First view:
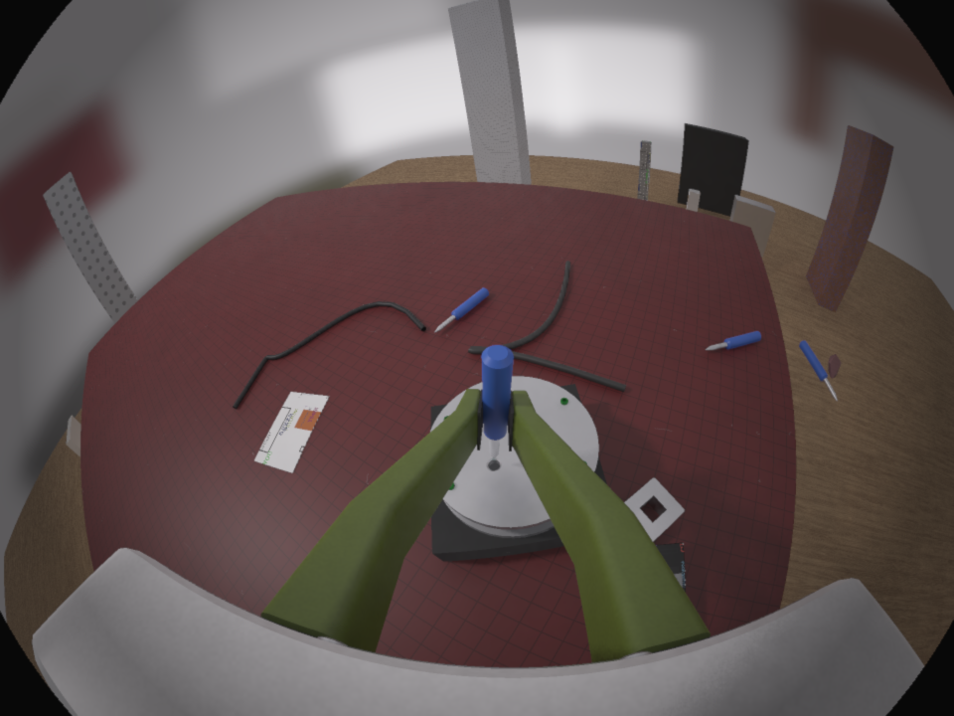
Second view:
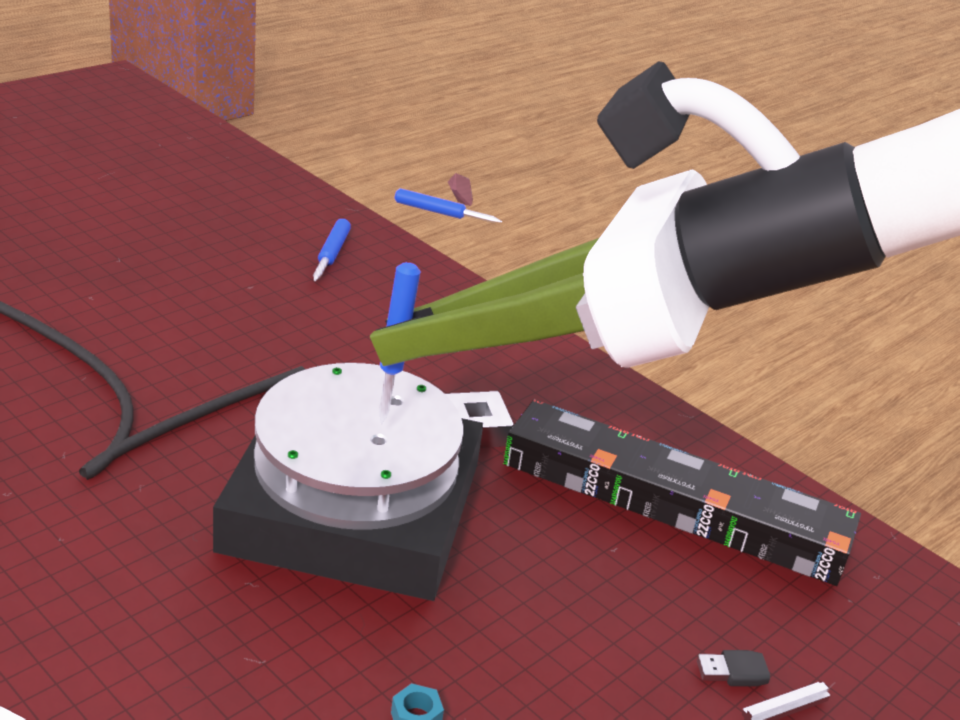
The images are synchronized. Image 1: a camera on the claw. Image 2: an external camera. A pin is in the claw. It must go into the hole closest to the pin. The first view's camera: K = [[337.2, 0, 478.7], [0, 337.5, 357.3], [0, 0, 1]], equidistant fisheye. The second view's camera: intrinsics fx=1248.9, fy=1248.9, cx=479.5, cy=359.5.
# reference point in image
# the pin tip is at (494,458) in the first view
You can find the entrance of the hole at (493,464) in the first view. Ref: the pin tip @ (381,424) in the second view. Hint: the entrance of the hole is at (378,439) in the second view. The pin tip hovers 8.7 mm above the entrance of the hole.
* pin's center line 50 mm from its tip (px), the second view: (397,331)
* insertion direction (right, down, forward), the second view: [-0.12, 0.83, 0.55]
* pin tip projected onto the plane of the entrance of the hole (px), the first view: (495,465)
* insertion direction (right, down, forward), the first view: [0.14, 0.69, 0.71]
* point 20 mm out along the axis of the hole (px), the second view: (381,405)

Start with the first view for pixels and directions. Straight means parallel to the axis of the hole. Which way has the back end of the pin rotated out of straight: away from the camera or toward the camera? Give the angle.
Toward the camera, 3°

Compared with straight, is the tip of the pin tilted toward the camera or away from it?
The tip is tilted 3° away from the camera.
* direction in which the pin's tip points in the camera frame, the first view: [0.02, 0.67, 0.75]

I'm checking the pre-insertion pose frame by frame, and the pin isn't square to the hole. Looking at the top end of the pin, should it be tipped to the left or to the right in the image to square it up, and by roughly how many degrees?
To the left, about 6°

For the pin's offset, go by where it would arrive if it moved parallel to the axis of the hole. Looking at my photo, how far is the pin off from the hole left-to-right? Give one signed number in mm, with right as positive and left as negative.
+1 mm

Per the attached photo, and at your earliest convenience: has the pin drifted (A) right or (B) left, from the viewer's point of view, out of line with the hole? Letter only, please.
A
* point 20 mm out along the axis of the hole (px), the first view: (489,447)
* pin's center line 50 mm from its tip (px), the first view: (496,407)
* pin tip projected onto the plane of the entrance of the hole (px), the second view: (380,438)
